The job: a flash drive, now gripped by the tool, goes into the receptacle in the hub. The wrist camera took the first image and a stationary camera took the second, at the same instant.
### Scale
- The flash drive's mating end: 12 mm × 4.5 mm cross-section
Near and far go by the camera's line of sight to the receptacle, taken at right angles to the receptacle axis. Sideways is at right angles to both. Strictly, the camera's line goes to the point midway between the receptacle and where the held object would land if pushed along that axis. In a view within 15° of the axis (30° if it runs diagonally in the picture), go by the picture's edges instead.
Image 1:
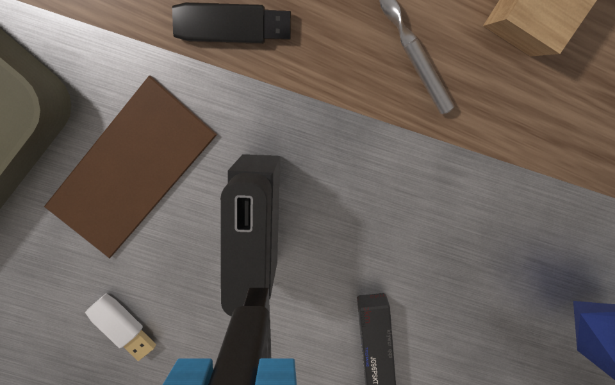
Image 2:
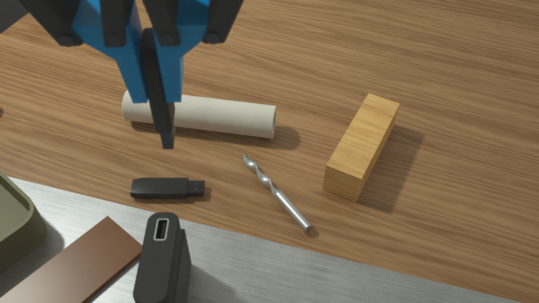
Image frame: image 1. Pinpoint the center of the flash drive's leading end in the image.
(259, 312)
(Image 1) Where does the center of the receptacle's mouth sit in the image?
(243, 213)
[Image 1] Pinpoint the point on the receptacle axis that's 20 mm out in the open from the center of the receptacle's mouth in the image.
(234, 231)
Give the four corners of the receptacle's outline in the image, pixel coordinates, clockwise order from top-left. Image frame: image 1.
(237, 197), (250, 197), (250, 230), (236, 229)
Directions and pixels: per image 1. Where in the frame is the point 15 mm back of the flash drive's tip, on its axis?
(250, 350)
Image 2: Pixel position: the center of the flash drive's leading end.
(169, 139)
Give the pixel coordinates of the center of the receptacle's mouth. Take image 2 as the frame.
(161, 229)
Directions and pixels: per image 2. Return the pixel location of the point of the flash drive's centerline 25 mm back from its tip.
(161, 96)
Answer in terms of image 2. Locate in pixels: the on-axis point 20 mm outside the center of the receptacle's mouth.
(155, 207)
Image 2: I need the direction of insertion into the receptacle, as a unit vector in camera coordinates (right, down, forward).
[-0.02, 0.67, 0.74]
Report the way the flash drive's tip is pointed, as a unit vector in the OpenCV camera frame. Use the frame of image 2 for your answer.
[-0.02, 0.67, 0.74]
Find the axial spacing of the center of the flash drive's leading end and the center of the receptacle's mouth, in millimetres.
71.6 mm
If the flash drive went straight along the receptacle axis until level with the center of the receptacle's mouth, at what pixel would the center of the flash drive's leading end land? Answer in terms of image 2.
(187, 230)
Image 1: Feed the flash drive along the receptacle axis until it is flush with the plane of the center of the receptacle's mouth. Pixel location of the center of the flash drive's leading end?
(281, 216)
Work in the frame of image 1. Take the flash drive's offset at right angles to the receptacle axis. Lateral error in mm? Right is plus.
13.6 mm
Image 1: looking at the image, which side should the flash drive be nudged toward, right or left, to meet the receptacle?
left
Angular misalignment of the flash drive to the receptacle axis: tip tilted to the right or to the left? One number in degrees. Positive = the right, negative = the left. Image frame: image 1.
0
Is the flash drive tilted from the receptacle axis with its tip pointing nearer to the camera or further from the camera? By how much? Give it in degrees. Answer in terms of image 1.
0°
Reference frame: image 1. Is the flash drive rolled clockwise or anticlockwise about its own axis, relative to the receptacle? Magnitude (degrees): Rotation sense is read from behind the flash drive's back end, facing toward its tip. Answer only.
Anticlockwise, 3°
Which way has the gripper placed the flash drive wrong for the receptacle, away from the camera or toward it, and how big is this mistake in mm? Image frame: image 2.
Toward the camera, 4.8 mm.
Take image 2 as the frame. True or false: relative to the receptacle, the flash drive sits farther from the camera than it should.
False
